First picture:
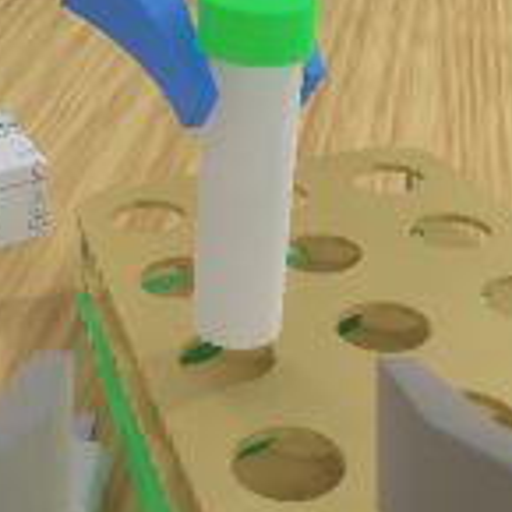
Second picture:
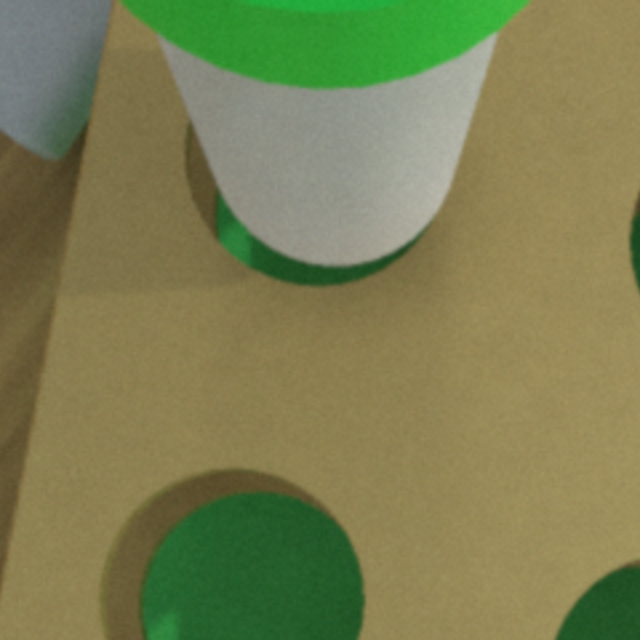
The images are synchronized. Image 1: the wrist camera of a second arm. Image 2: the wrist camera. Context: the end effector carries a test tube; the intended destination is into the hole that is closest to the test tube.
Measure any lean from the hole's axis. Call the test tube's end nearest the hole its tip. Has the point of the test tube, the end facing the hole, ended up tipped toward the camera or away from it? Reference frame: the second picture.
Away from it
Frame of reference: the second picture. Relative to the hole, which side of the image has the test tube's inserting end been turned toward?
Left
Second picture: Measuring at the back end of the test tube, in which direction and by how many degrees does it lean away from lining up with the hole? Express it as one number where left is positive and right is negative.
-2°
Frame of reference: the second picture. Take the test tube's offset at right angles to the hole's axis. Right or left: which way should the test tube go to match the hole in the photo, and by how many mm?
Left, 1.9 mm
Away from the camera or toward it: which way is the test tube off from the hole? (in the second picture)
toward
